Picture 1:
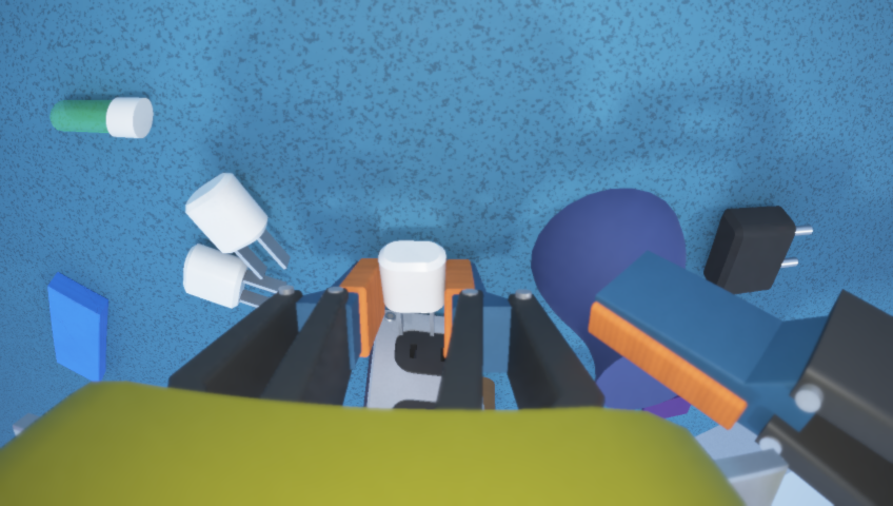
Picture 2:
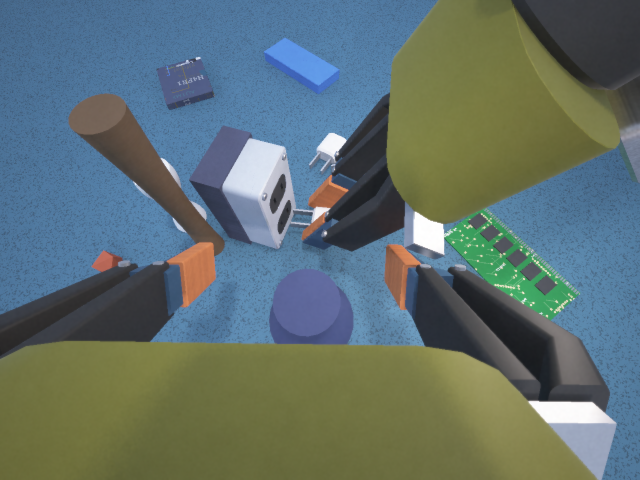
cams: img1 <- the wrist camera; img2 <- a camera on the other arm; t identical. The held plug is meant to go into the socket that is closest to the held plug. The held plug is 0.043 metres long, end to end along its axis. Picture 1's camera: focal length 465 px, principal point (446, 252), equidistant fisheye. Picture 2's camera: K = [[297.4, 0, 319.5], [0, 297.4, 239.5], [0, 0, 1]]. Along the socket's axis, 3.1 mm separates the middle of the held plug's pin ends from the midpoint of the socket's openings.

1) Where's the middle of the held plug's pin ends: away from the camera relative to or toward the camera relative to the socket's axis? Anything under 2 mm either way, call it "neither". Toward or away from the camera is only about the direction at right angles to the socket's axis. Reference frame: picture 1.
Away
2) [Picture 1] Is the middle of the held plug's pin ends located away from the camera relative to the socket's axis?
Yes
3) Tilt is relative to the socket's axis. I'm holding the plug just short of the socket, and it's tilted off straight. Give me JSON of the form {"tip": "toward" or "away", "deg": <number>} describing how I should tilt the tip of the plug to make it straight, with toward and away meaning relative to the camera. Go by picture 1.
{"tip": "toward", "deg": 2}
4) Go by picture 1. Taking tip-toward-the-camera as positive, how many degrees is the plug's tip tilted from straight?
-2 degrees
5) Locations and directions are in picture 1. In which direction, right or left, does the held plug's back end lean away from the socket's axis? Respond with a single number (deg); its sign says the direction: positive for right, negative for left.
-10
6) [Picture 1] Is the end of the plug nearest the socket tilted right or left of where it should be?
right
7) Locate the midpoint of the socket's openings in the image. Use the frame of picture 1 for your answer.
(428, 352)
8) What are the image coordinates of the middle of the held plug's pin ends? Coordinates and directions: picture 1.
(416, 330)
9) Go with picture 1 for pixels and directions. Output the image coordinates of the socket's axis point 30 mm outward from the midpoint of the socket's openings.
(442, 303)
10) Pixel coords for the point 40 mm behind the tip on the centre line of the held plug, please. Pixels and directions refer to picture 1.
(412, 258)
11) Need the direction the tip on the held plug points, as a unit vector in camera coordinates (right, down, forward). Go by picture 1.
[0.00, 0.75, 0.66]
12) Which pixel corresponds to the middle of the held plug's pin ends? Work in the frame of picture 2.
(291, 217)
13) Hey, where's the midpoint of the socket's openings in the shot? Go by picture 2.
(284, 217)
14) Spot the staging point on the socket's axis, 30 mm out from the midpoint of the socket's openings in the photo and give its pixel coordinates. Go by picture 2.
(319, 227)
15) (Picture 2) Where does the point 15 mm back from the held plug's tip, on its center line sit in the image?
(309, 219)
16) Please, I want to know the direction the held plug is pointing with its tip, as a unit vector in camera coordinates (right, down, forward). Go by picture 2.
[-0.99, -0.11, 0.09]
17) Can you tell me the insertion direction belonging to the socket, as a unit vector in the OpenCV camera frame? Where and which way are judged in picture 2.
[-0.95, -0.28, 0.15]
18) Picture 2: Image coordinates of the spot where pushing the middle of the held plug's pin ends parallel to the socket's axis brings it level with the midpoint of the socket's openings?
(288, 216)
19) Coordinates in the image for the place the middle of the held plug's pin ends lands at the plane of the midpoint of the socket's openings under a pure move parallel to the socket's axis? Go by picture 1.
(415, 334)
